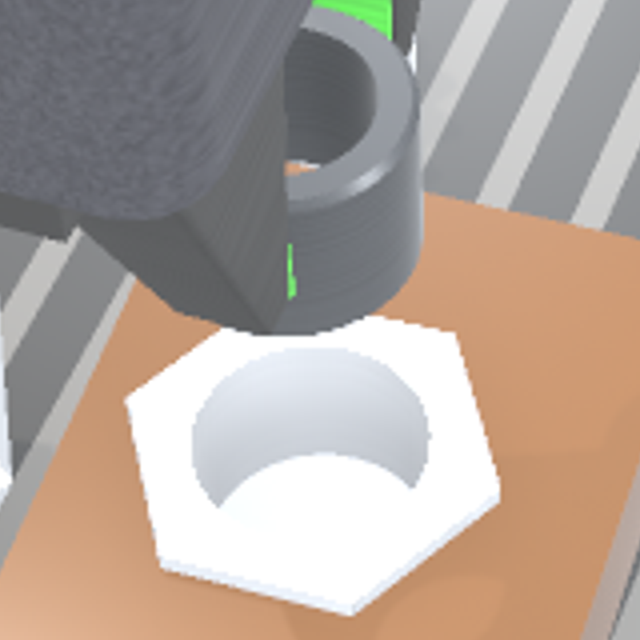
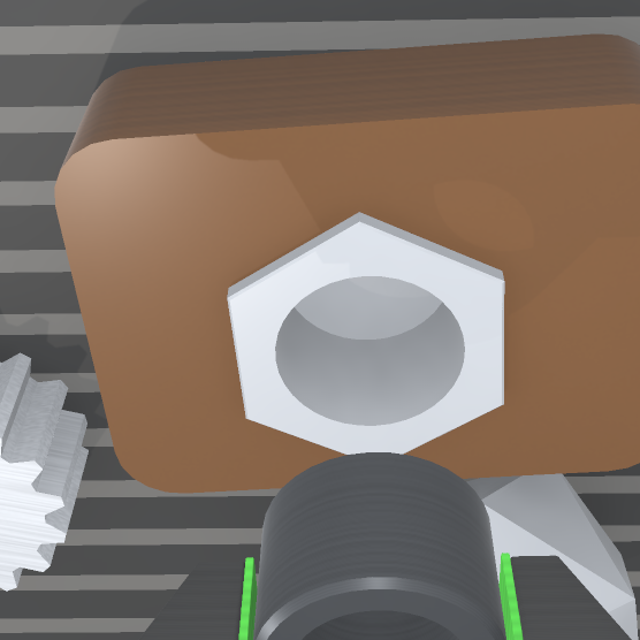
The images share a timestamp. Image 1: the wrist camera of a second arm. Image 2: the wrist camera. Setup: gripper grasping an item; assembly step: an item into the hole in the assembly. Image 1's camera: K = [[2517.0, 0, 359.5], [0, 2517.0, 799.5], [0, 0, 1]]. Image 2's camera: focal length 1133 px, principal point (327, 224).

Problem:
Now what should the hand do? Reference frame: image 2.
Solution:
It's lined up and straight, so slide it straight in.
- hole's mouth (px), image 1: (310, 440)
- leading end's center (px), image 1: (289, 233)
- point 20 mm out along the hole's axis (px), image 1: (300, 337)
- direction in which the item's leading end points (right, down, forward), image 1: [0.04, 0.49, 0.87]
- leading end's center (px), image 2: (376, 536)
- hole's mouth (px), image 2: (369, 354)
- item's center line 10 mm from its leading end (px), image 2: (378, 598)
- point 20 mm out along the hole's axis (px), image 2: (373, 441)
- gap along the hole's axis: 37.9 mm
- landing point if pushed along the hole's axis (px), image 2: (369, 354)
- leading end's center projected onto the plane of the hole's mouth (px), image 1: (309, 440)
